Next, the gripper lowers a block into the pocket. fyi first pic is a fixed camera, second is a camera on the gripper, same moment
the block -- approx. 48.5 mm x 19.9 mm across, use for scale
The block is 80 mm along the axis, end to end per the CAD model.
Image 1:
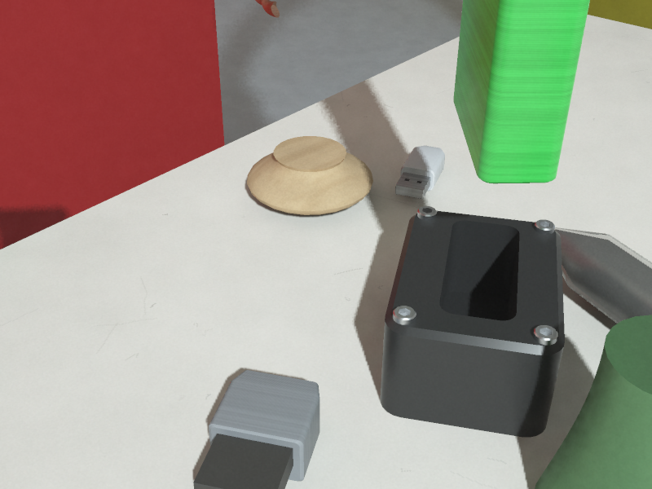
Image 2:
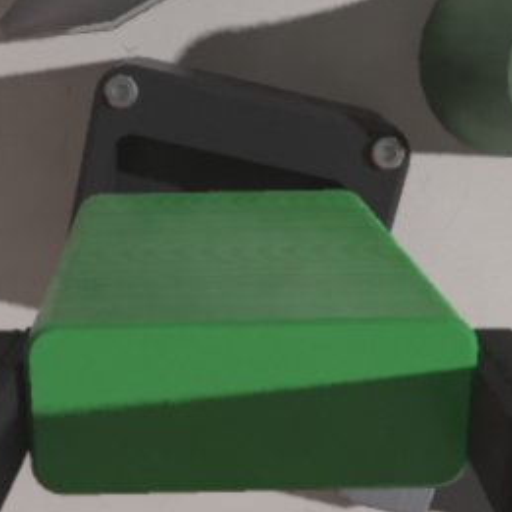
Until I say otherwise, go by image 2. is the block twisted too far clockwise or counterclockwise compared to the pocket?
counterclockwise

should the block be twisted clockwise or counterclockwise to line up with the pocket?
clockwise
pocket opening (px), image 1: (481, 266)
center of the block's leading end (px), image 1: (500, 137)
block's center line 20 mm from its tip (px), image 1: (510, 68)
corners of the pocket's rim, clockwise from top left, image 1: (453, 219), (519, 226), (516, 322), (437, 311)
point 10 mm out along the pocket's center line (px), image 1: (485, 238)
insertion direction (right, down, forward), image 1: [-0.01, 0.83, 0.55]
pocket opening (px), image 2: (224, 208)
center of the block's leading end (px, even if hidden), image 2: (221, 249)
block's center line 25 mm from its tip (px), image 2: (228, 285)
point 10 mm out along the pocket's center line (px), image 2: (224, 217)
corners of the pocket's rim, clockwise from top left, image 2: (115, 129), (355, 184), (328, 284), (95, 231)
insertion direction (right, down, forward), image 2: [0.03, -0.31, 0.95]
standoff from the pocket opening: 42.6 mm
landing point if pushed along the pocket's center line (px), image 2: (222, 207)
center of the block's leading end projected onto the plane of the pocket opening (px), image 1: (482, 265)

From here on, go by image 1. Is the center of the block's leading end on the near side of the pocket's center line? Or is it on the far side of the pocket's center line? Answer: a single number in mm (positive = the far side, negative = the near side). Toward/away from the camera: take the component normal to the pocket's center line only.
0.4
